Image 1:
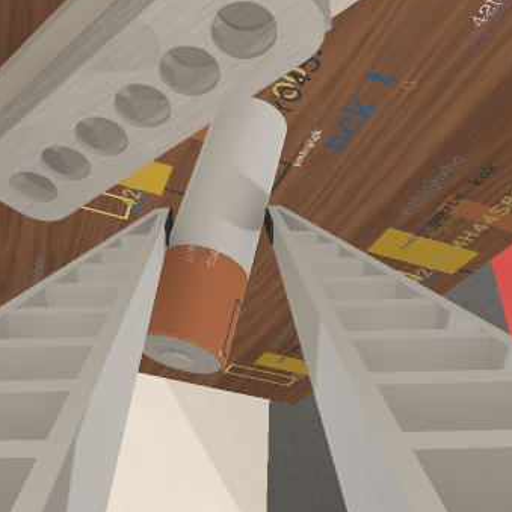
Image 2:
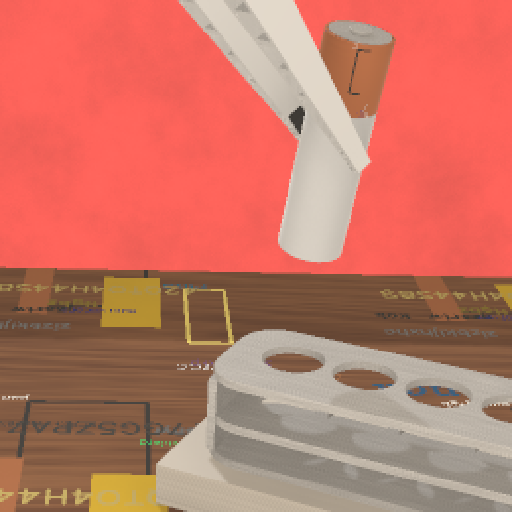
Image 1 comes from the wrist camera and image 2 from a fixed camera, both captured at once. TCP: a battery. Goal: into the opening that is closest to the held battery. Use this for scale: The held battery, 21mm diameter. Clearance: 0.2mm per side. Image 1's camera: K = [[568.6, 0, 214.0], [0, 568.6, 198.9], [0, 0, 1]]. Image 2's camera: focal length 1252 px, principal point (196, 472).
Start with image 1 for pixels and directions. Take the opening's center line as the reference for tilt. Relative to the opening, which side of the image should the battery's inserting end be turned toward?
Left
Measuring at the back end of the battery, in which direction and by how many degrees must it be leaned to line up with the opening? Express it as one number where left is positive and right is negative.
-10.0°
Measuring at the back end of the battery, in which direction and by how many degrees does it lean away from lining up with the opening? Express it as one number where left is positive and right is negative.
+10.0°
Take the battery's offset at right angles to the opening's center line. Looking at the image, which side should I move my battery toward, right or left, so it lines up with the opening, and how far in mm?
Left, 4.1 mm
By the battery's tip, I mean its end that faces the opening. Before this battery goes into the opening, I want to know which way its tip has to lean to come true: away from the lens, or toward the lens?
Away from the lens
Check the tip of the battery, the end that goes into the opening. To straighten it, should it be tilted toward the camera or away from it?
Away from it
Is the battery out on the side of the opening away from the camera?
Yes
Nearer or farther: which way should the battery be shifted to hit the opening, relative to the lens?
Nearer
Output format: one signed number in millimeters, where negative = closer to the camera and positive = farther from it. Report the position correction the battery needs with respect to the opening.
-4.3
